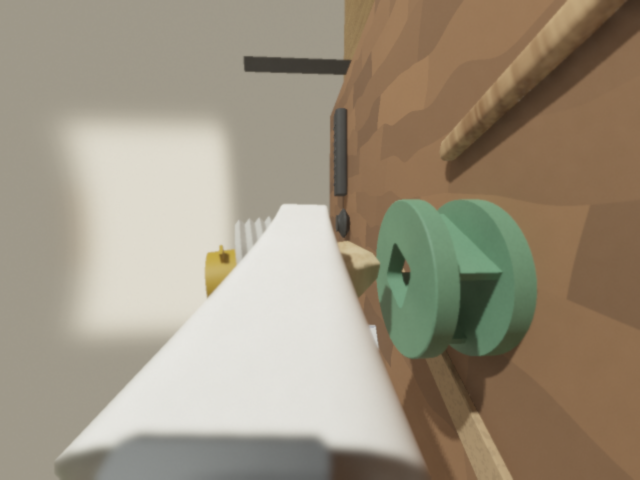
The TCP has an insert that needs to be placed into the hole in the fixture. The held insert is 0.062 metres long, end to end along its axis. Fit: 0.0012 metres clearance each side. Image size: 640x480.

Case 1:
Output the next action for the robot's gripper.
Swing the insert's rear end 7.4° up in the image and 10.2° away from the camera, pivoting on its tip. Move the insert 3.8 mm down in the image and 4.1 mm toward the camera. Then slide it straight in.
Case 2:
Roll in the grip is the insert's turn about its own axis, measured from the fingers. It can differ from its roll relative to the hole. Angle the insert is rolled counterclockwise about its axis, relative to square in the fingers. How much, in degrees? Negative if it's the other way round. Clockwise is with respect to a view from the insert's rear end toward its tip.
-0.1
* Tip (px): [374, 265]
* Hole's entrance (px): [397, 274]
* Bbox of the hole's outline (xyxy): [386, 239, 412, 312]
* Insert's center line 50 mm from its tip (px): [247, 285]
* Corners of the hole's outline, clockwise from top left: [394, 239], [412, 271], [400, 312], [386, 277]
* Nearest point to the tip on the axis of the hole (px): [377, 275]
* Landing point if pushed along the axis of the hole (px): [393, 265]
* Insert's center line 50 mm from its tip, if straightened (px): [249, 268]
